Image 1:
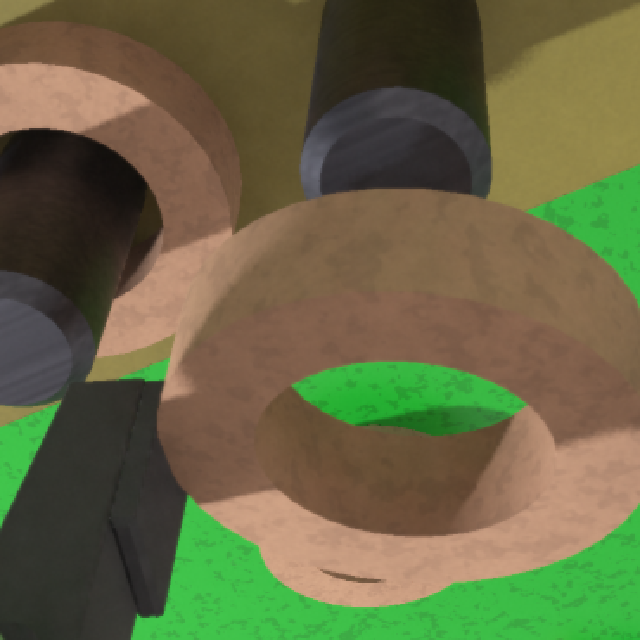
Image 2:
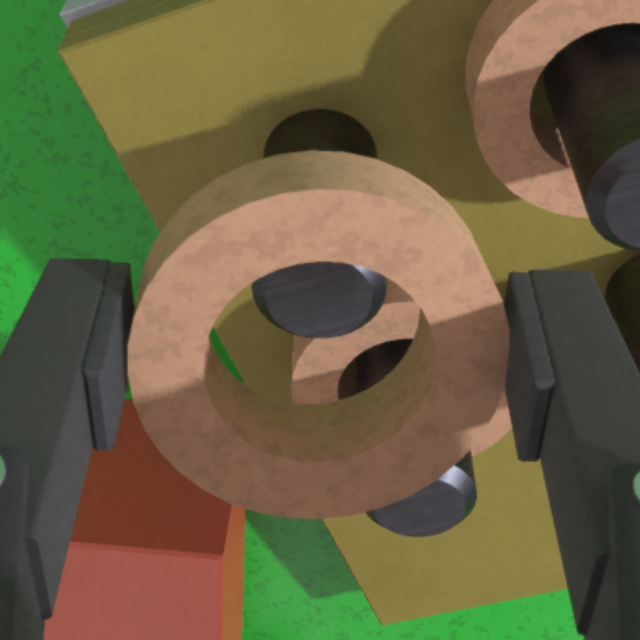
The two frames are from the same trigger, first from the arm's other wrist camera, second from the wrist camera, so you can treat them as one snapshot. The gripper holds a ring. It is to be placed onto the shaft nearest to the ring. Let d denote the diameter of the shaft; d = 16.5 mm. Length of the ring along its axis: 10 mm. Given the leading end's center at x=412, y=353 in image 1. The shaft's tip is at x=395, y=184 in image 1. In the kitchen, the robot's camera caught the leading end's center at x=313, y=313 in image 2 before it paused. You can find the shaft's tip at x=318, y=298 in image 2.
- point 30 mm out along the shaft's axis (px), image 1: x=388, y=421
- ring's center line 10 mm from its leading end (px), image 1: x=404, y=455
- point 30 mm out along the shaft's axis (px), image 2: x=316, y=501
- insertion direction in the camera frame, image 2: [0.03, -0.56, 0.83]
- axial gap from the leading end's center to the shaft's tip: 1.2 cm
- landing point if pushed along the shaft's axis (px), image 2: x=314, y=242
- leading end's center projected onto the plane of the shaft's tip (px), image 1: x=413, y=265
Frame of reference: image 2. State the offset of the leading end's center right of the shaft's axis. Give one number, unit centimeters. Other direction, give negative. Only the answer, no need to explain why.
-0.1
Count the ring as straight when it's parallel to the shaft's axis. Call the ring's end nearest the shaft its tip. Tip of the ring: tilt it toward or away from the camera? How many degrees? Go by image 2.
Toward, 12°
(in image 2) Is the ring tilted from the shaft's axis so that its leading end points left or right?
left
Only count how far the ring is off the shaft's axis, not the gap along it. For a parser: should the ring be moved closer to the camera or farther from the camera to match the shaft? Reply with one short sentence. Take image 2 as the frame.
It should be moved farther from the camera.
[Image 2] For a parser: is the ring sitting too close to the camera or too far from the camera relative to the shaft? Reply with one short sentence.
It is too close to the camera.
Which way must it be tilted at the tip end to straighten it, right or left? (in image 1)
left
